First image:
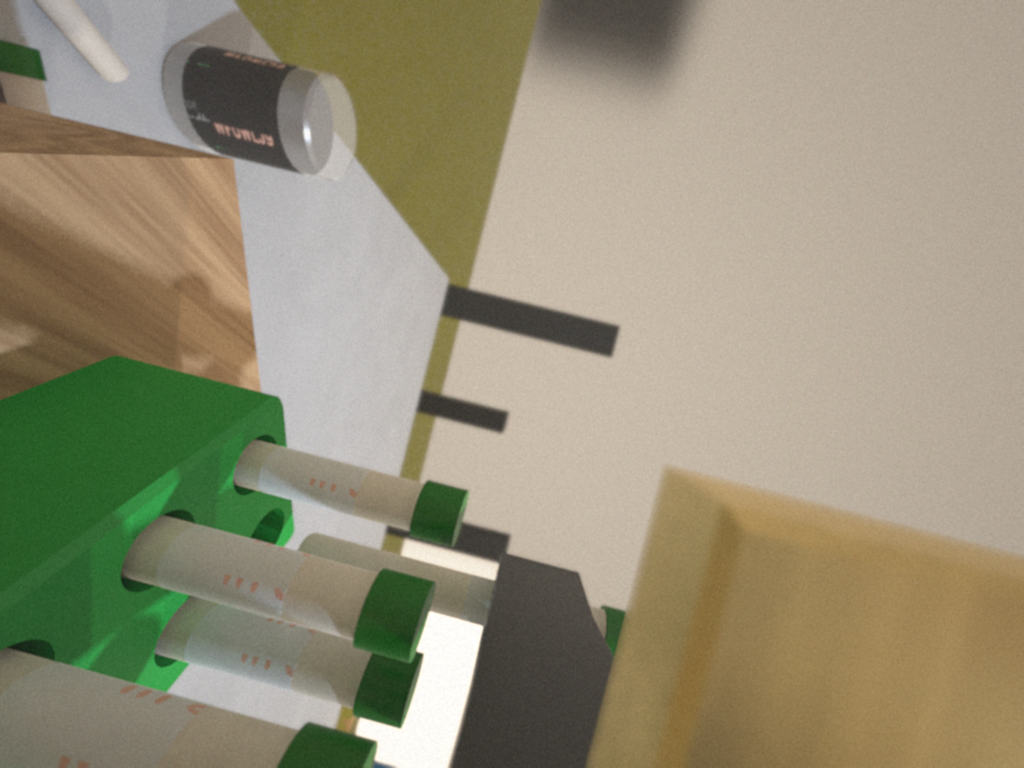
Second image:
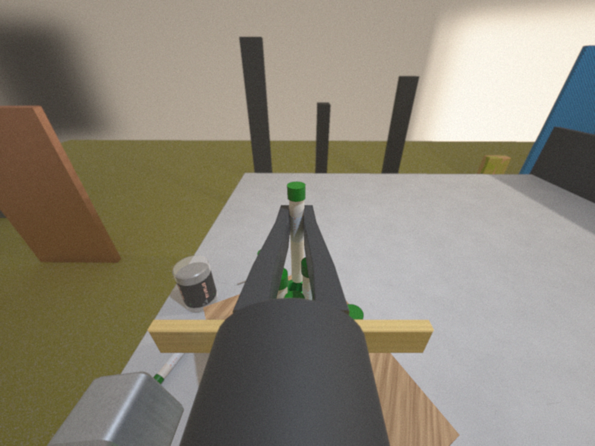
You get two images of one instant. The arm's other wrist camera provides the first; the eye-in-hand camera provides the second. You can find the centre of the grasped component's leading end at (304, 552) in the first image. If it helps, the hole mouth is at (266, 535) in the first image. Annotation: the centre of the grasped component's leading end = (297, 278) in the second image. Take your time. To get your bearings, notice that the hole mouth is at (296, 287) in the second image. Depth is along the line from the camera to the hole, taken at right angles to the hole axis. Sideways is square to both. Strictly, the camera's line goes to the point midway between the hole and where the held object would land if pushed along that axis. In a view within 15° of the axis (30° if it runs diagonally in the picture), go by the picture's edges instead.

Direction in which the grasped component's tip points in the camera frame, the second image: [0.00, 0.84, 0.54]
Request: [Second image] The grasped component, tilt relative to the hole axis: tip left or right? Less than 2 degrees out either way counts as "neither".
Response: neither
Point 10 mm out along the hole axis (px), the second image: (295, 280)
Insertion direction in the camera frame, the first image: [-0.97, -0.24, 0.03]
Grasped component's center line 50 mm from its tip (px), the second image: (297, 236)
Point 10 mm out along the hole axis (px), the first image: (299, 544)
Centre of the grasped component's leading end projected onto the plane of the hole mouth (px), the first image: (265, 542)
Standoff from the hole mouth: 12 mm
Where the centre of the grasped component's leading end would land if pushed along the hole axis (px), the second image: (297, 287)
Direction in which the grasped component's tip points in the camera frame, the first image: [-0.97, -0.25, 0.03]
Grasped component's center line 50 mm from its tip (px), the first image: (472, 598)
